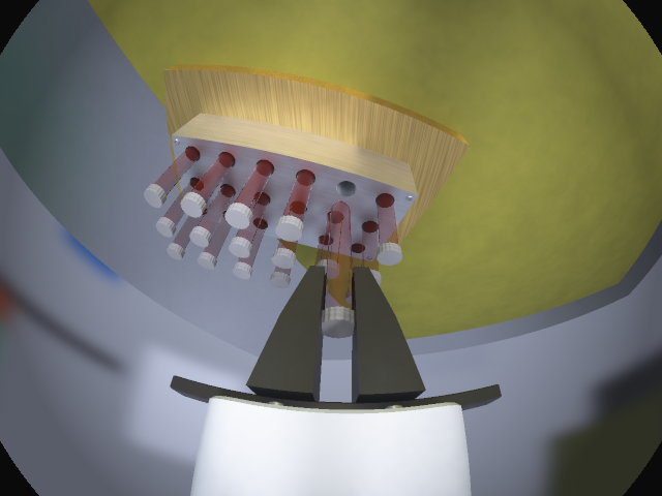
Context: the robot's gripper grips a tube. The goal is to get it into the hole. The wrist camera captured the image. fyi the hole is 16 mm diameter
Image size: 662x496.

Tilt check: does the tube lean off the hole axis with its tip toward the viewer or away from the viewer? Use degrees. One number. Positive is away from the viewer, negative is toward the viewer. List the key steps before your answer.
Tip at [340, 202]
50 mm back along its center line: [339, 243]
If it were straight, that would be at [334, 253]
The difference has a component of 9.1 px toward the viewer
At about 1.02 px/mm, that's 9.1 / 1.02 = 8.9 mm
Its back end leans asin(8.9 / 50) = 10° that way, so its tip points away from the viewer
Final answer: +10
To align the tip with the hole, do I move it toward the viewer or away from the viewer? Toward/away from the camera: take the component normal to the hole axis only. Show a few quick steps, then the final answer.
Tip at [340, 202], hole at [346, 188]
Gap along the axis ≈ 14.7 mm
Pushed straight in, it lands at [341, 190]
Its miss has a component of 2.2 px away from the viewer
Scale that way ≈ 0.97 px/mm
Offset = 2.2 / 0.97 = 2.3 mm
Final answer: toward
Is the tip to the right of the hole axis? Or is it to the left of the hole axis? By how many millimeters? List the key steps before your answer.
Tip at [340, 202], hole at [346, 188]
Gap along the axis ≈ 14.7 mm
Pushed straight in, it lands at [341, 190]
Its miss has a component of 4.3 px to the left
Scale that way ≈ 1.23 px/mm
Offset = 4.3 / 1.23 = 3.5 mm
Final answer: 3.5 mm left
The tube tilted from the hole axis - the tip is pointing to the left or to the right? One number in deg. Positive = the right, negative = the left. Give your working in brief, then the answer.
Tip at [340, 202]
50 mm back along its center line: [339, 243]
If it were straight, that would be at [334, 253]
The difference has a component of 4.2 px to the right
At about 1.63 px/mm, that's 4.2 / 1.63 = 2.6 mm
Its back end leans asin(2.6 / 50) = 3° that way, so its tip points to the left
Final answer: -3
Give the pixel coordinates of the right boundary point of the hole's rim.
[356, 190]
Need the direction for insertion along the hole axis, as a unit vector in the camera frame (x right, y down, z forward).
[0.10, -0.77, 0.63]
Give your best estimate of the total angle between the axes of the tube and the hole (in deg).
11
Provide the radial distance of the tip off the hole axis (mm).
4.2
